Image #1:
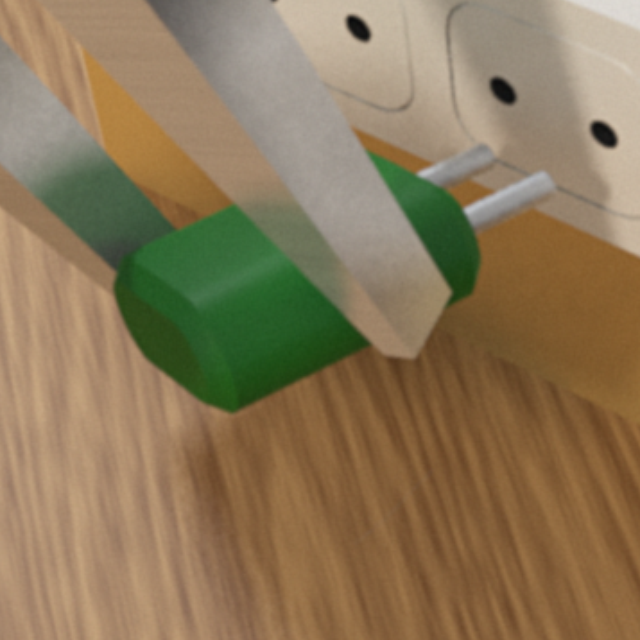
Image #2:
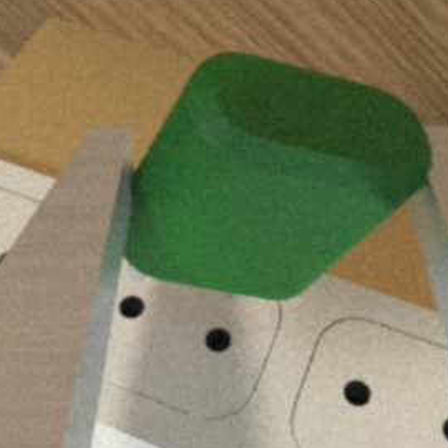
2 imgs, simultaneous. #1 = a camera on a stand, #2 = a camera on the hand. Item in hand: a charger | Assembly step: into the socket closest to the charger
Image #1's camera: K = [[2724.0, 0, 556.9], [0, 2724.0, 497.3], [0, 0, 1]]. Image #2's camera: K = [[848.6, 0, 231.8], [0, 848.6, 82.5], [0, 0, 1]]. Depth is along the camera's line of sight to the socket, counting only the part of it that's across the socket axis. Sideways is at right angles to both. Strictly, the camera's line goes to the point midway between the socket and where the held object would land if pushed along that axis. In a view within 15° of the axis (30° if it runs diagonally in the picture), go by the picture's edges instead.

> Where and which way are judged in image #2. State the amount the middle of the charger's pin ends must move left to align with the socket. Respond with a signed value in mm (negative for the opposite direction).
2

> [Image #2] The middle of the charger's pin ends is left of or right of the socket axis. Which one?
right

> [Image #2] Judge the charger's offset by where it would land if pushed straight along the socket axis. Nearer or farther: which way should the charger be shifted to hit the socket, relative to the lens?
Nearer

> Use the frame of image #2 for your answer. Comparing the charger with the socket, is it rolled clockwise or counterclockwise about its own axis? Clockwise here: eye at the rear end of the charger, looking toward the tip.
counterclockwise

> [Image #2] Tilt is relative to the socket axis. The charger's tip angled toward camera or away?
away

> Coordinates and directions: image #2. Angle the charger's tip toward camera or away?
toward

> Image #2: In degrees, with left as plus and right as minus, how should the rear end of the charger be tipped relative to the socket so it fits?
+19°

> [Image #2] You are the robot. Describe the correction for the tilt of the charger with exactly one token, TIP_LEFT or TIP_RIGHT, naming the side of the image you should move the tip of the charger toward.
TIP_RIGHT
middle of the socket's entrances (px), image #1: [553, 112]
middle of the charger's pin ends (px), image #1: [519, 168]
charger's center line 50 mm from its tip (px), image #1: [233, 306]
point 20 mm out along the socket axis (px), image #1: [476, 187]
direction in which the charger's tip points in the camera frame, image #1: [0.83, -0.44, 0.33]
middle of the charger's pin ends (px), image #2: [182, 280]
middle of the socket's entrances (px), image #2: [174, 323]
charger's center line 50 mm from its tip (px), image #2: [288, 155]
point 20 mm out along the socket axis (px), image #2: [171, 268]
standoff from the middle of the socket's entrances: 9 mm
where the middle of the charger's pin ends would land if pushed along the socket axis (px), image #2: [183, 305]
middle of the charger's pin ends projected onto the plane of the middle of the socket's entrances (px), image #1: [554, 133]

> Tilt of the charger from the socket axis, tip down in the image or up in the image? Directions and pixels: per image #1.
down

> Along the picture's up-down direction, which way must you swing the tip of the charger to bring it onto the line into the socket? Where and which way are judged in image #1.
Upward
